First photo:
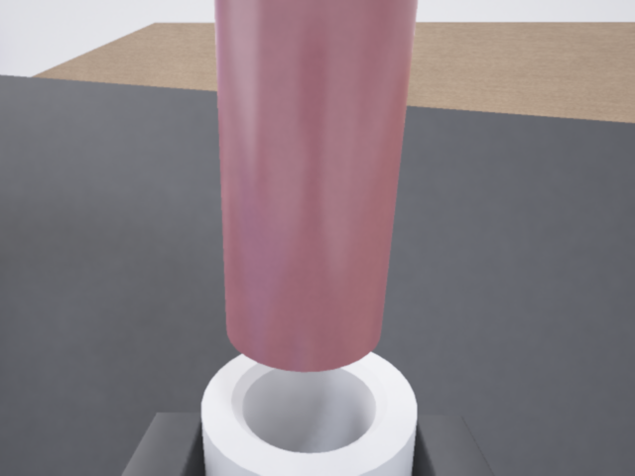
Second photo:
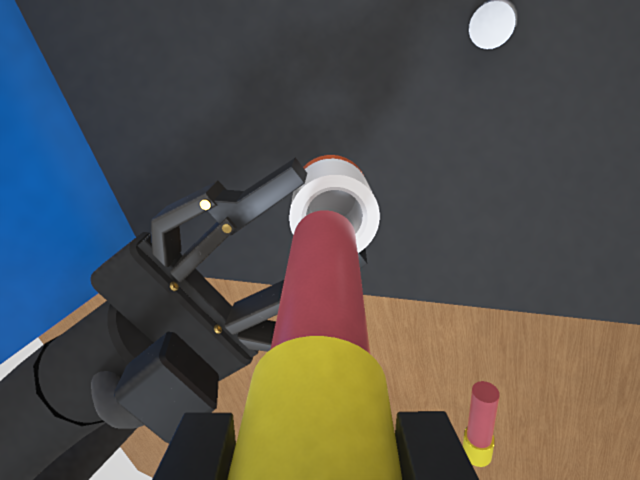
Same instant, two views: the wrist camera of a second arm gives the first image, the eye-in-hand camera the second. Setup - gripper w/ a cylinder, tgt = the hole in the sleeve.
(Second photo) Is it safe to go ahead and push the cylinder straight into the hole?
No. Tilt the cylinder's back end 3° to the right and 4° toward the viewer, pivoting on its tip. Shift the cylinder 5 mm to the right and 2 mm toward the viewer. Then slide it straight in.
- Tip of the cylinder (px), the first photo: (304,322)
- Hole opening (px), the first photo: (309,392)
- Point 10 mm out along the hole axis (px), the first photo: (310,347)
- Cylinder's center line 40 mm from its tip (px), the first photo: (313,73)
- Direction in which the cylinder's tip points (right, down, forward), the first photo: [-0.04, 0.94, 0.33]
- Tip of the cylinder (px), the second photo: (324,239)
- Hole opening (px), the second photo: (334,219)
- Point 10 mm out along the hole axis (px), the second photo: (335,226)
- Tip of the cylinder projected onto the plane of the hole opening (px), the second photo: (323,224)
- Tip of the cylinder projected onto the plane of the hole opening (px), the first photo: (303,411)
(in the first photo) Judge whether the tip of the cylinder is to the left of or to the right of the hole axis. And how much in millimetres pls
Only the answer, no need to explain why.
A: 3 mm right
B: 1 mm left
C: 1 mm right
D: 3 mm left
B
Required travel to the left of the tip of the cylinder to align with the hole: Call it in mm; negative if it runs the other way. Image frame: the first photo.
-1
